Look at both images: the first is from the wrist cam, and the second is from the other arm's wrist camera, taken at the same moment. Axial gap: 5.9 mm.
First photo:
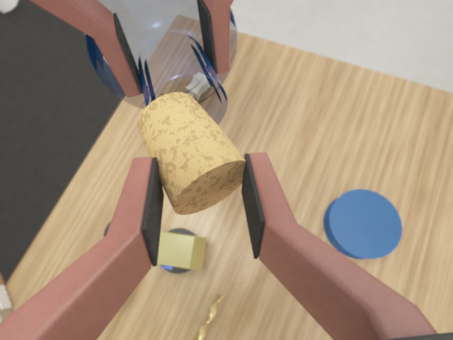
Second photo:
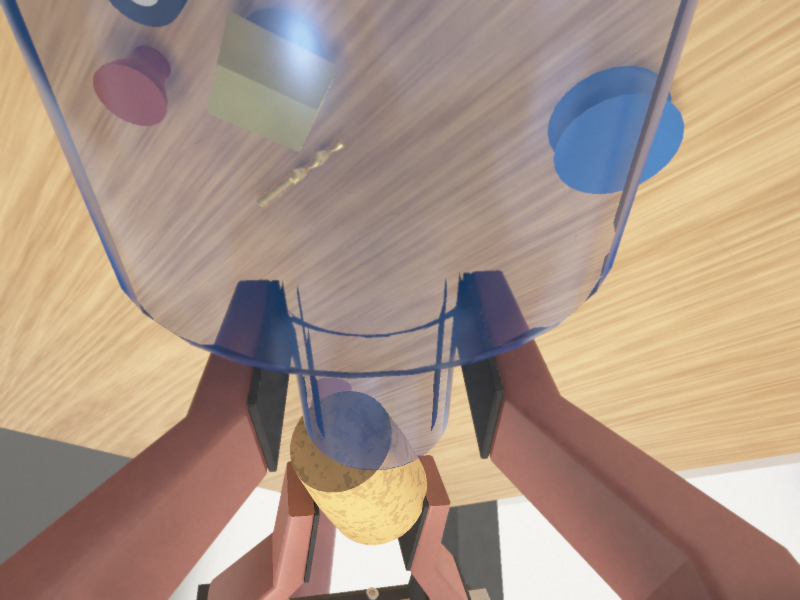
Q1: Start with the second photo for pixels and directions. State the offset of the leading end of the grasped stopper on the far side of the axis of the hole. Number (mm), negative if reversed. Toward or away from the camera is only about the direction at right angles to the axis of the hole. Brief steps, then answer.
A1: The second photo: leading end at (340, 438), hole at (376, 406)
The first photo: leading end at (168, 117), hole at (189, 110)
Let g be the gap along the axis, d the offset away from the second photo's camera, and s the offset to the right in the second photo
s ≈ -9.3 mm
In the second photo it looks 7.0 mm out along the axis: 0.64 g - 0.76 d - 0.05 s = 7.0
In the first photo it looks 0.0 mm out along the axis: 0.63 g + 0.77 d + 0.1 s = 0.0
Solving: g = 5.9 mm, d = -3.6 mm
Answer: -3.6
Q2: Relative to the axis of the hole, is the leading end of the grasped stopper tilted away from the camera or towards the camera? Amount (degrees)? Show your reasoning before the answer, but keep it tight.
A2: Leading end at (340, 438)
30 mm back along its center line: (371, 481)
If it were straight, that would be at (347, 505)
The difference has a component of 18.4 px away from the camera
At about 3.27 px/mm, that's 18.4 / 3.27 = 5.6 mm
Its tail end leans asin(5.6 / 30) = 11° that way, so its leading end points towards the camera
Answer: 11° towards
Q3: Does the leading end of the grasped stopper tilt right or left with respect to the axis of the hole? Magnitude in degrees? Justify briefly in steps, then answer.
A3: Leading end at (340, 438)
30 mm back along its center line: (371, 481)
If it were straight, that would be at (347, 505)
The difference has a component of 24.9 px right
At about 3.56 px/mm, that's 24.9 / 3.56 = 7.0 mm
Its tail end leans asin(7.0 / 30) = 13° that way, so its leading end points left
Answer: 13° left
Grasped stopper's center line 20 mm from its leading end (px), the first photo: (191, 154)
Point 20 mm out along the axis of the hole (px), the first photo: (200, 142)
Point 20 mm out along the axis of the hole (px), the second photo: (378, 456)
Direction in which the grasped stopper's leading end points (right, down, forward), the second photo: [-0.20, -0.64, -0.74]
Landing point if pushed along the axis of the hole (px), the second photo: (338, 422)
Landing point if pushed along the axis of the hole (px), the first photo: (166, 108)
